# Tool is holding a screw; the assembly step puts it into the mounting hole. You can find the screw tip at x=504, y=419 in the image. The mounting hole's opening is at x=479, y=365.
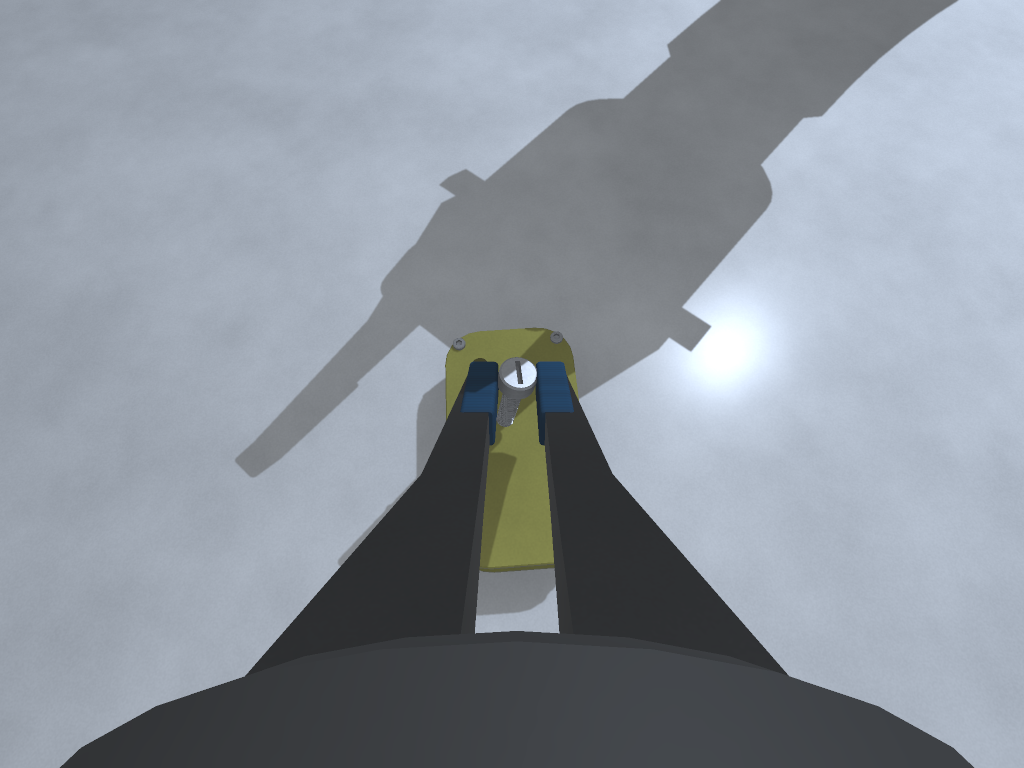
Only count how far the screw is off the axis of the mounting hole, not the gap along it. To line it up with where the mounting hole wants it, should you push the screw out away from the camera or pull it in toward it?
Push out
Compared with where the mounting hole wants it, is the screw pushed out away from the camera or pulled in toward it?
Pulled in
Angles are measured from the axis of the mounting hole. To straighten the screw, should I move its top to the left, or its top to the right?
Top to the left
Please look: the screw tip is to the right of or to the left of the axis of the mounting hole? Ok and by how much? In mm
6.2 mm right
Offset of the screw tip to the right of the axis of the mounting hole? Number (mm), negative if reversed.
6.2
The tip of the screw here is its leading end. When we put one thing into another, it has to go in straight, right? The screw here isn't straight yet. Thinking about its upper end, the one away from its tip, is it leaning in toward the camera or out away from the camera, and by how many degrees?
Out away from the camera, 5.8 degrees.
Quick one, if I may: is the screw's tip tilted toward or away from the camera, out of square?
Toward
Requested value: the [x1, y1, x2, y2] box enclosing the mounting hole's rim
[471, 357, 488, 373]
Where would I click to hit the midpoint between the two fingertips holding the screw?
x=517, y=377
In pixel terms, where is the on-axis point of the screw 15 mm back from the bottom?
x=511, y=397
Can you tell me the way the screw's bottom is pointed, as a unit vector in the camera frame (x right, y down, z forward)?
[-0.16, 0.50, 0.85]
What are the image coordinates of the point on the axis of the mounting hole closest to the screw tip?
x=478, y=357
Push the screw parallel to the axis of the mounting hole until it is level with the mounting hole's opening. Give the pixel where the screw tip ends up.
x=505, y=426
